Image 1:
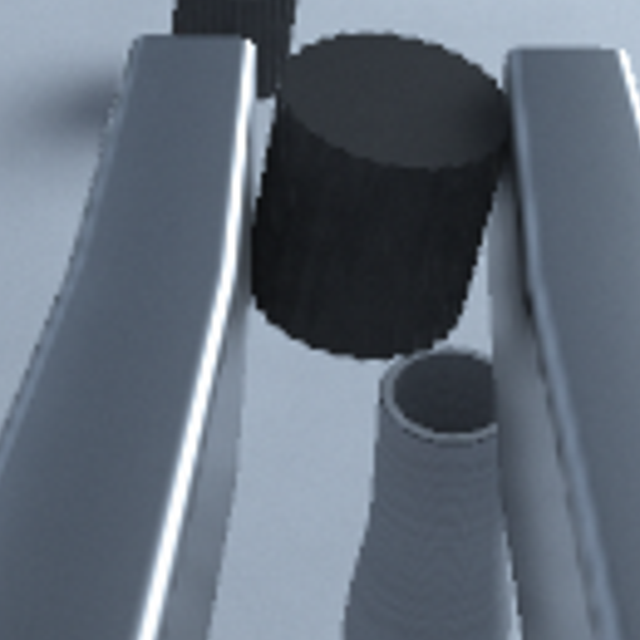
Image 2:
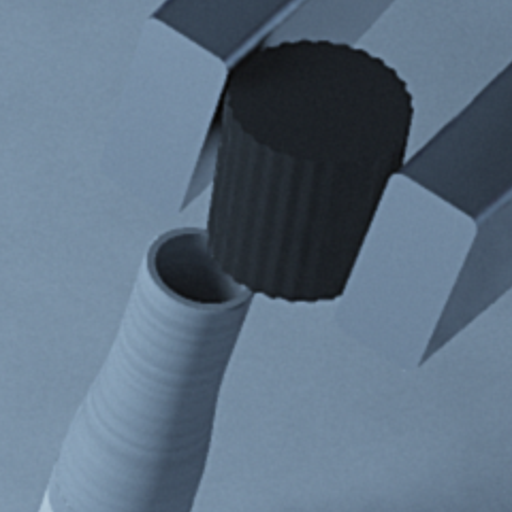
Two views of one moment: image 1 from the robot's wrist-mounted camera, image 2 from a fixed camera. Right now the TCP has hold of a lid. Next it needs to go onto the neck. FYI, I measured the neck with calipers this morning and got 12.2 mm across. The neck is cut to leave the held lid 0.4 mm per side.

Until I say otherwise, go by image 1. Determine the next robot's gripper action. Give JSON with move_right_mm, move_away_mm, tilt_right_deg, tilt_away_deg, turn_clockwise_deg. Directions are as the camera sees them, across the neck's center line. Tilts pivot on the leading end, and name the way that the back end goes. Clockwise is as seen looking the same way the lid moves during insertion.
{"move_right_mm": 8.7, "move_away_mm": 0.1, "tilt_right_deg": -8, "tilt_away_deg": -3, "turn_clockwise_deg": 0}

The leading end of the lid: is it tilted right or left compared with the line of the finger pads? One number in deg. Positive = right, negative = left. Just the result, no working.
-8

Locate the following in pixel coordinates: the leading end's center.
[354, 286]

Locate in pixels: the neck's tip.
[451, 392]

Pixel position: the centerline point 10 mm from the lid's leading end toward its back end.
[376, 189]

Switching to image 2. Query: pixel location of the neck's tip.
[201, 268]

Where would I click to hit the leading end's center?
[296, 240]

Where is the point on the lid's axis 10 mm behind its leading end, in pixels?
[308, 167]

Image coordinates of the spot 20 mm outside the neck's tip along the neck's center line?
[249, 134]

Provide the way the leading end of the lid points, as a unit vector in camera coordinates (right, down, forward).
[0.00, 0.66, 0.75]

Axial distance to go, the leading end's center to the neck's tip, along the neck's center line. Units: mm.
11.4 mm

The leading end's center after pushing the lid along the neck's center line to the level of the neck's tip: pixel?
[267, 314]

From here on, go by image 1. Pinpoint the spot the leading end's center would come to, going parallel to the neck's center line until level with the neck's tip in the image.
[348, 386]

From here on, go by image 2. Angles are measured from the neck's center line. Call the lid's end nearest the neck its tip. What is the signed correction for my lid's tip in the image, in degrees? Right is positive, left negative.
-8°

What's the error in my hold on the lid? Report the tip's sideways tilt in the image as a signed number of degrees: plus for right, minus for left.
8°

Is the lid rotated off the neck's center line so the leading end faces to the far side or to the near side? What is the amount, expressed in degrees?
0°
